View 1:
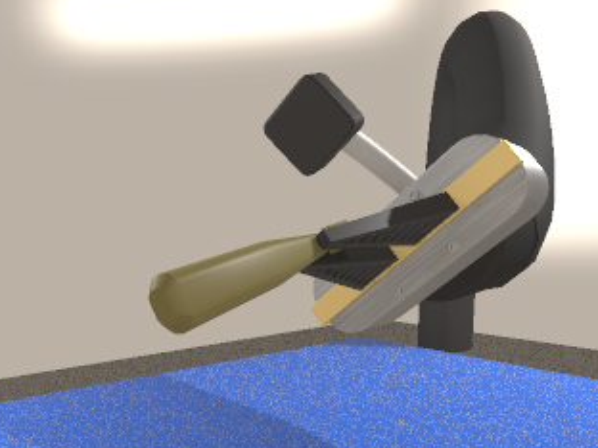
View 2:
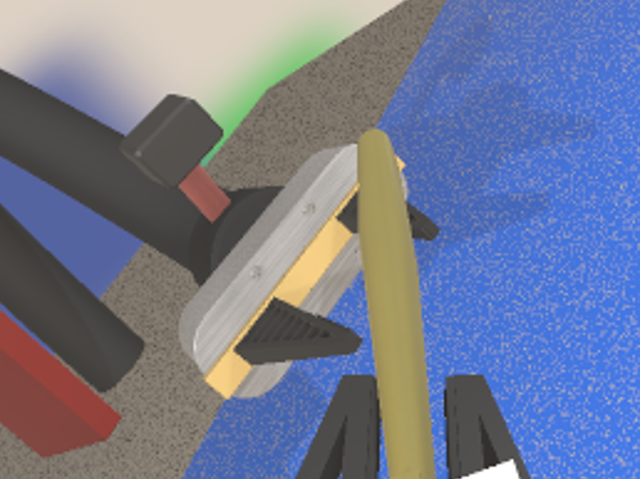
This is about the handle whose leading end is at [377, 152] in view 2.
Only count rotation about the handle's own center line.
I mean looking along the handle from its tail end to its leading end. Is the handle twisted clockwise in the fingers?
No
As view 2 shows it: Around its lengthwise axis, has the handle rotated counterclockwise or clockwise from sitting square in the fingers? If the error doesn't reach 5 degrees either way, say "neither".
Counterclockwise
